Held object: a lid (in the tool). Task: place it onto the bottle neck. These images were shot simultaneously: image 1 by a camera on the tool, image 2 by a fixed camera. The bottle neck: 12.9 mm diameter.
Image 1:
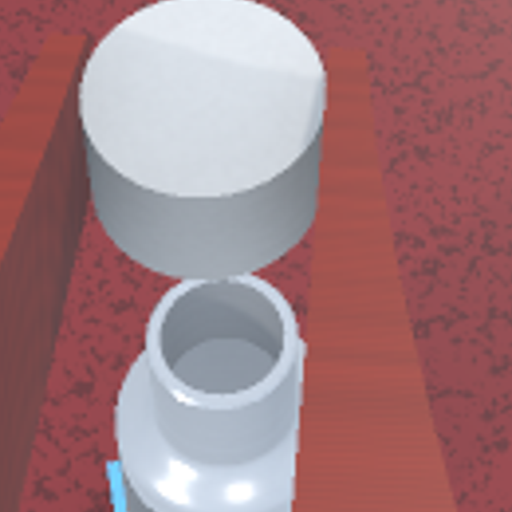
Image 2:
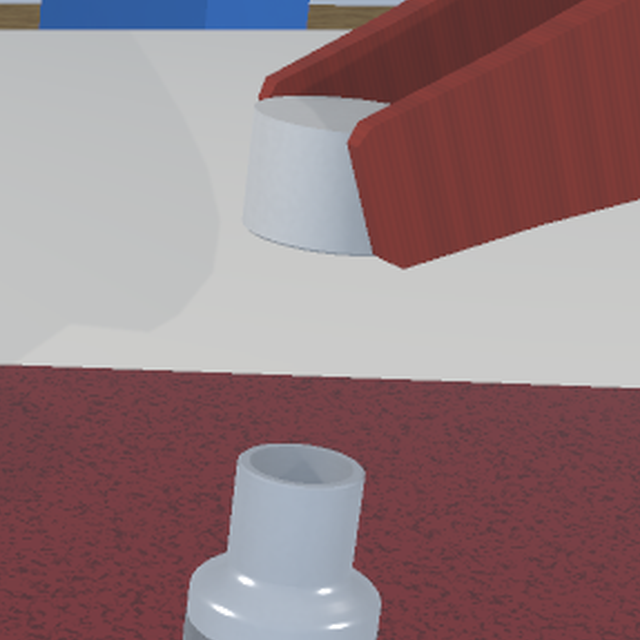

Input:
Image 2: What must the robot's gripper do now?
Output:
It's lined up and straight, so slide it straight on.
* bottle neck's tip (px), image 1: (222, 336)
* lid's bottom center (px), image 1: (208, 178)
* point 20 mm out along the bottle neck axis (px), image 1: (215, 207)
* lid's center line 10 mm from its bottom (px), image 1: (204, 101)
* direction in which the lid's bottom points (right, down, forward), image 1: [0.00, 0.70, 0.71]
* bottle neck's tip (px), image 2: (301, 464)
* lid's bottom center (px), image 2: (332, 232)
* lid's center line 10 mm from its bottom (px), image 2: (346, 127)
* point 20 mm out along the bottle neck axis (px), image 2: (326, 271)
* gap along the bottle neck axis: 23.9 mm
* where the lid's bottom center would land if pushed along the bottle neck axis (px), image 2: (303, 466)
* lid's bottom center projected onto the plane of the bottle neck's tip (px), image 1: (217, 335)
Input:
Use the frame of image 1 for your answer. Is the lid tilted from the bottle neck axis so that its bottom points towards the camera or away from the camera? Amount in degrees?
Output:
0°
